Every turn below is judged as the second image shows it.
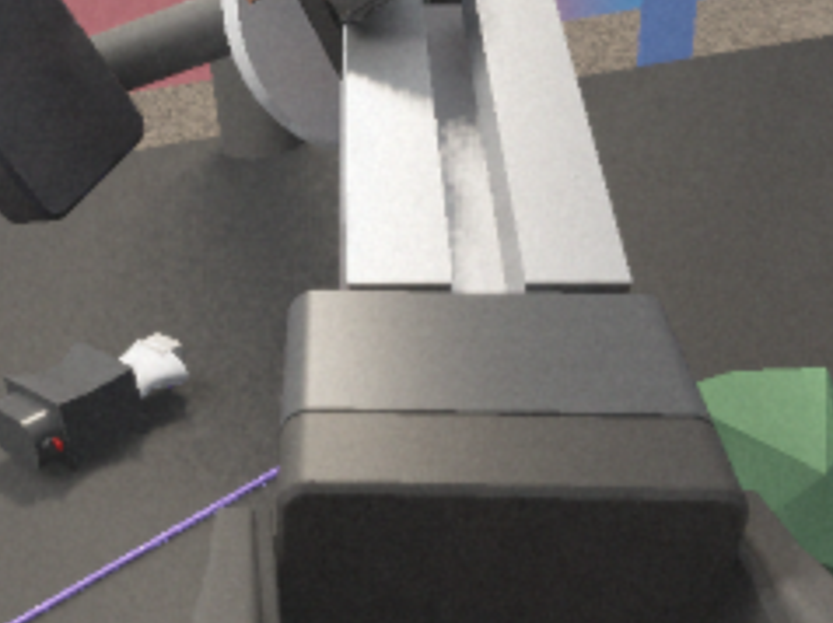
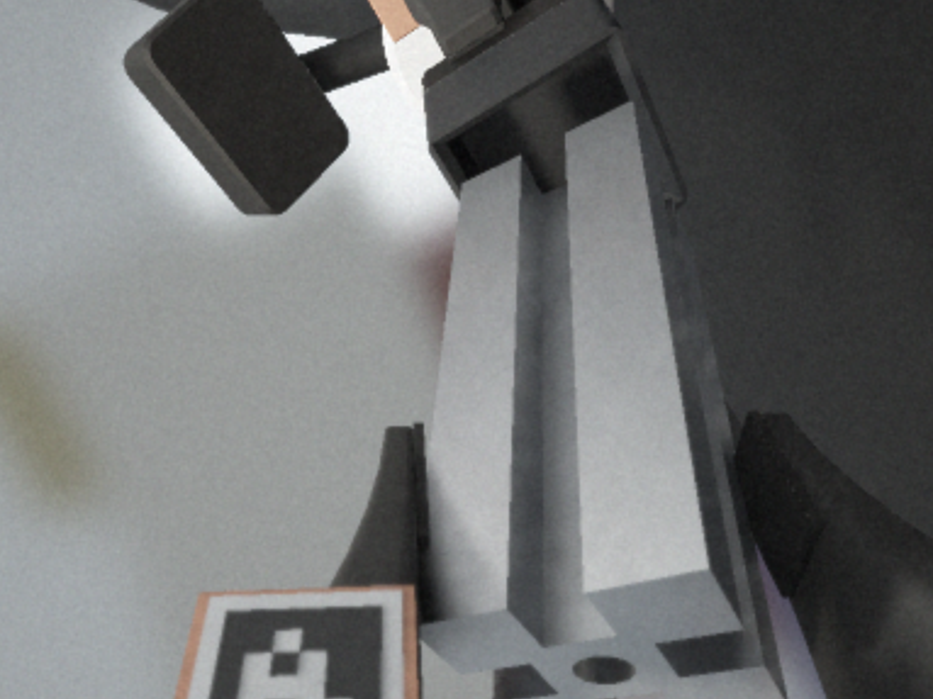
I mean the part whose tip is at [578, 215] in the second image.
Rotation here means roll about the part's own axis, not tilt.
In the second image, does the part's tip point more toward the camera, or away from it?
Away
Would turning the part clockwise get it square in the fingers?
Yes
